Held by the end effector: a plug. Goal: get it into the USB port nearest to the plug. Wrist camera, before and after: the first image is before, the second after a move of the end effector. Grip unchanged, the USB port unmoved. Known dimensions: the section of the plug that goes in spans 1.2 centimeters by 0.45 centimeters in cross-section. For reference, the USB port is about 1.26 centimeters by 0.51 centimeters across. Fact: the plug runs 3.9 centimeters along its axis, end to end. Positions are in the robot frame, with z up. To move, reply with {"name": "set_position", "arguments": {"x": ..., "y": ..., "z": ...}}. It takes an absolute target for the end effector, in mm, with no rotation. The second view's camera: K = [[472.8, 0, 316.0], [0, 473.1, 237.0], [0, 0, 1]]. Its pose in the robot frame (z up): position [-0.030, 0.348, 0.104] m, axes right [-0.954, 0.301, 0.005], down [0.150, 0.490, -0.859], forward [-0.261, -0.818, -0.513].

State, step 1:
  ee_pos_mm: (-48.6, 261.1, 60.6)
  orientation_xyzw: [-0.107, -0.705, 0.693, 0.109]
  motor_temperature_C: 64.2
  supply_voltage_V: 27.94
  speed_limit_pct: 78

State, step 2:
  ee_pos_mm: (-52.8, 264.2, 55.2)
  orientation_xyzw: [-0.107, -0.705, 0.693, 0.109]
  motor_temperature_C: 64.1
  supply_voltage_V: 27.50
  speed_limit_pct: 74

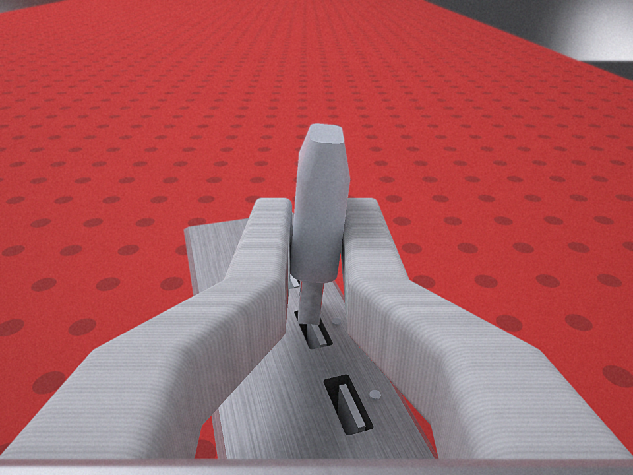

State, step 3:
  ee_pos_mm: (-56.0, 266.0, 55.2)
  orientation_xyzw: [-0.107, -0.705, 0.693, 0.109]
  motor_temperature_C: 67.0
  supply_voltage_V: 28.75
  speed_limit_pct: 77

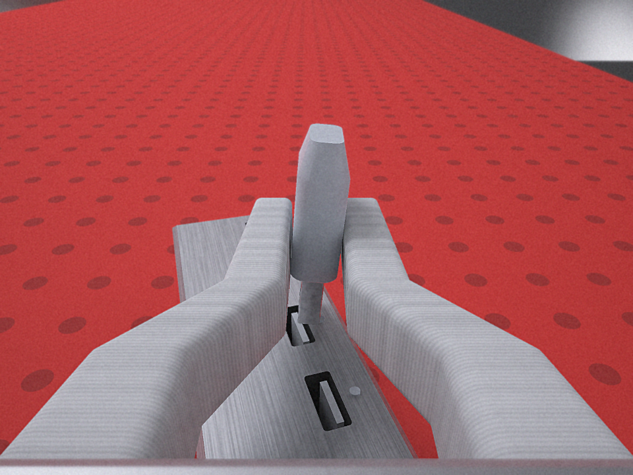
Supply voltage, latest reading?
28.75 V
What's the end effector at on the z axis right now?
55.2
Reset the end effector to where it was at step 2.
{"name": "set_position", "arguments": {"x": -52.8, "y": 264.2, "z": 55.2}}
